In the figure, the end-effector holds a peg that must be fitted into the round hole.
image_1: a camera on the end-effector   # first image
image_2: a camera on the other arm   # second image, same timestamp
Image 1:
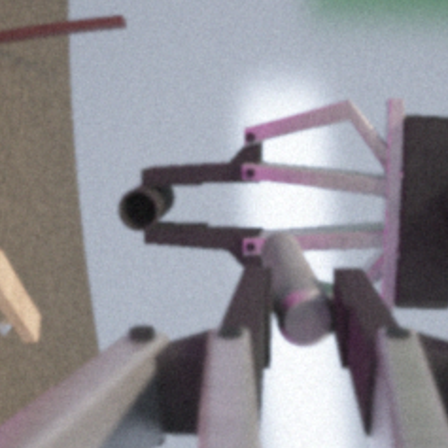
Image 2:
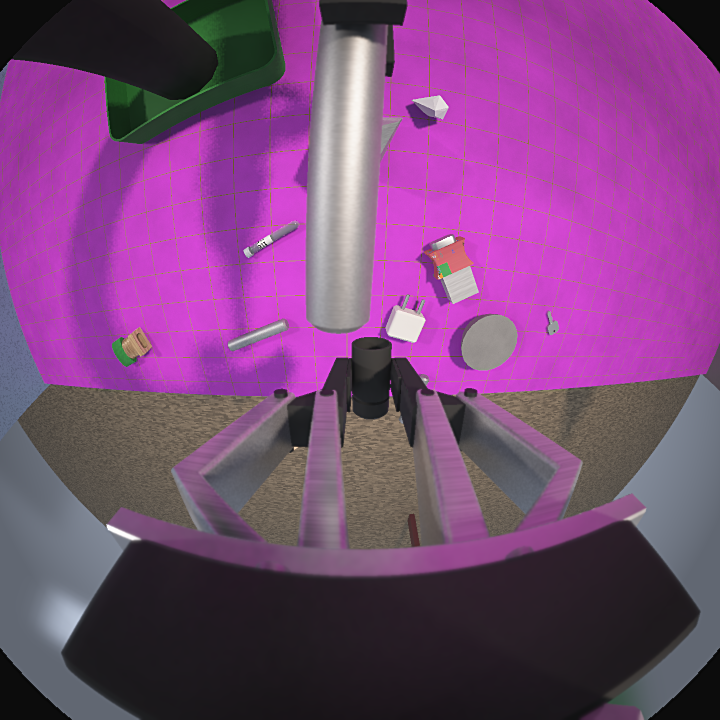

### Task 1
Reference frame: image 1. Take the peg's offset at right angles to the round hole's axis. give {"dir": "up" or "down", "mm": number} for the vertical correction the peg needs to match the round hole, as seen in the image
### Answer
{"dir": "up", "mm": 11}
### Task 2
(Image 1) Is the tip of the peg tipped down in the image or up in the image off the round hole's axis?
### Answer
down
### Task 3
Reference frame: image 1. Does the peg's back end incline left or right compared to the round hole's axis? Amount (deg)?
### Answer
5° right
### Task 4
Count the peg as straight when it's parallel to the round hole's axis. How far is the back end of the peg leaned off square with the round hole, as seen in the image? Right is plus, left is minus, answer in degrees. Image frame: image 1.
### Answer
5°
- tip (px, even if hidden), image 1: (280, 250)
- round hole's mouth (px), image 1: (138, 210)
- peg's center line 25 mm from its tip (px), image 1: (285, 265)
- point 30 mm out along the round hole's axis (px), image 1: (118, 224)
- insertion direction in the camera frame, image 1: [0.00, -0.27, 0.96]
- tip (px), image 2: (337, 324)
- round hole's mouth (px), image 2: (371, 343)
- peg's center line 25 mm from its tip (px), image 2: (341, 216)
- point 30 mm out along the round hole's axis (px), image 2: (372, 279)
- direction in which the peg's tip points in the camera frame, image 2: [-0.05, 0.88, 0.47]
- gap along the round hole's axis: 27 mm
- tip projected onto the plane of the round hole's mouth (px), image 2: (340, 420)
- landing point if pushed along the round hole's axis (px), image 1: (280, 234)
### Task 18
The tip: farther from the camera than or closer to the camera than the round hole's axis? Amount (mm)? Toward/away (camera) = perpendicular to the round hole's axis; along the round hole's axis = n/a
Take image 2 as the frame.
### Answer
62 mm closer
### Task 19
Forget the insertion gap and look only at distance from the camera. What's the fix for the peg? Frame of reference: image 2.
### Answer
Move it away from the camera.
